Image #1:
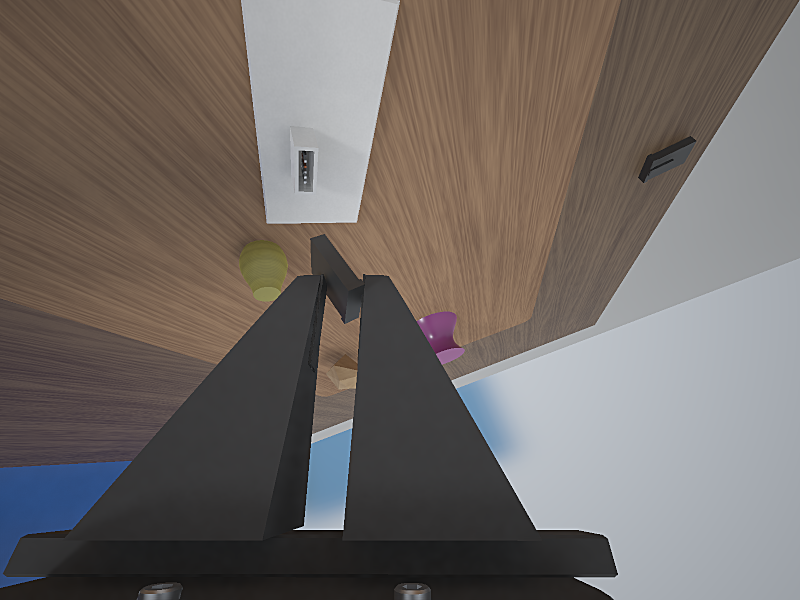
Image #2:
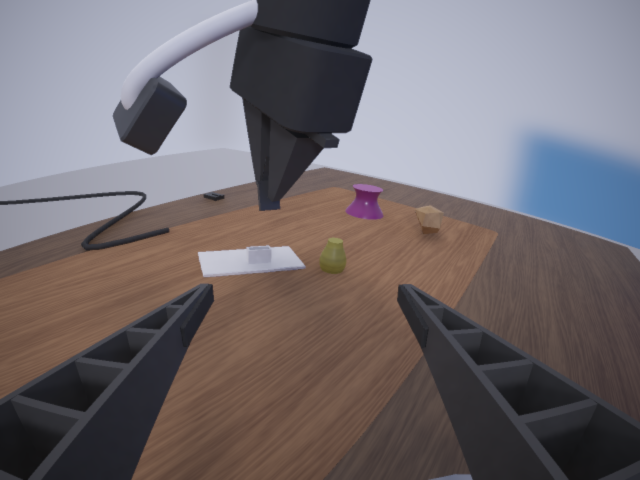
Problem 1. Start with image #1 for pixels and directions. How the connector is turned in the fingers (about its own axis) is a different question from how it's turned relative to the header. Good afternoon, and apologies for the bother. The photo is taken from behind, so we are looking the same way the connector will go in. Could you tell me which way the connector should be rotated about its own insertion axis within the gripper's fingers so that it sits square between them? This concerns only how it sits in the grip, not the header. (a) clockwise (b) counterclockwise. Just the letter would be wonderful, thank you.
b
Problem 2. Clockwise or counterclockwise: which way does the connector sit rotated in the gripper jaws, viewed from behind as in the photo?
Clockwise
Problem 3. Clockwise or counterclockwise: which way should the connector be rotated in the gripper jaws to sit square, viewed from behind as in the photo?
Counterclockwise
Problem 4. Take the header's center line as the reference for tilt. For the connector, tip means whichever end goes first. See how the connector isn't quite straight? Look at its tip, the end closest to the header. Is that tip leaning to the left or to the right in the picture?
Left
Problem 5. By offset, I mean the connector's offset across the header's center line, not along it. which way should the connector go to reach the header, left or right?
right
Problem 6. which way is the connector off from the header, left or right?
left
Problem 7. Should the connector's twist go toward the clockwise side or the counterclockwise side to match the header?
clockwise
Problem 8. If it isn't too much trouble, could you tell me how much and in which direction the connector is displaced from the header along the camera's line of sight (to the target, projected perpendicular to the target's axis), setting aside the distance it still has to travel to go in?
6 mm away from the camera
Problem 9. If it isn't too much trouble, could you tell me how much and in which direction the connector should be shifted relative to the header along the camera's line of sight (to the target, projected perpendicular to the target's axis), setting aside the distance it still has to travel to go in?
6 mm toward the camera
